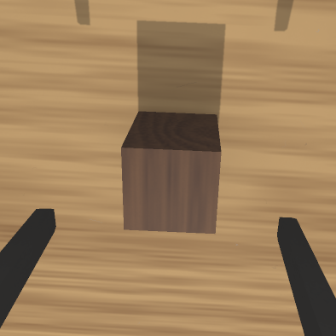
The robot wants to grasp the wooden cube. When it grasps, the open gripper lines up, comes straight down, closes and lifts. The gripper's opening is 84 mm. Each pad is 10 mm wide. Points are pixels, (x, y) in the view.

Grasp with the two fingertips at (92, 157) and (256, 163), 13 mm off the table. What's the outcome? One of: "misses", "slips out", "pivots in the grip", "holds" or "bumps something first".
holds
